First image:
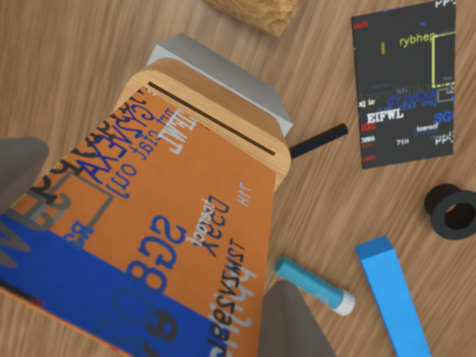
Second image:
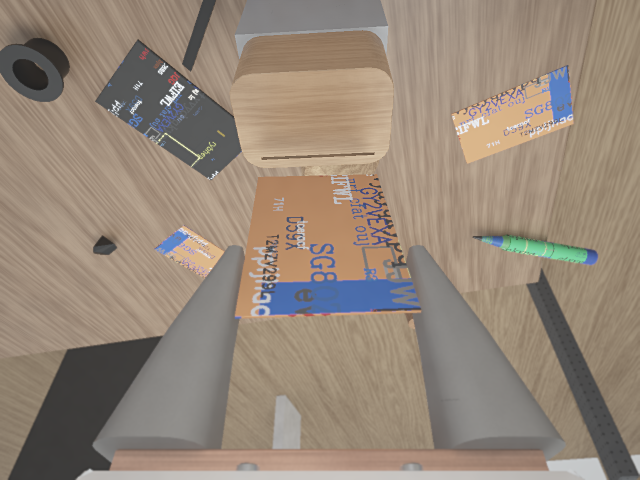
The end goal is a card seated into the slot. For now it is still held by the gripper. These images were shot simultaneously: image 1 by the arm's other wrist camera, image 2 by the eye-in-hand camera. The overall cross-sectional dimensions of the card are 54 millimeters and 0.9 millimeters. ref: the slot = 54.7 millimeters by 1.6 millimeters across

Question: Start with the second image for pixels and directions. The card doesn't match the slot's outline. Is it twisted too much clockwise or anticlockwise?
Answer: clockwise

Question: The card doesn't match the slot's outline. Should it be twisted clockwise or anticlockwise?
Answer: anticlockwise

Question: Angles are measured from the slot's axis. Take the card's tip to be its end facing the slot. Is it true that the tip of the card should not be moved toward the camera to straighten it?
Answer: No

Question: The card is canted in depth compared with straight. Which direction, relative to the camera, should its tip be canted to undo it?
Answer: Toward the camera

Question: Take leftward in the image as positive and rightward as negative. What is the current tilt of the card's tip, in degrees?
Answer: 2°
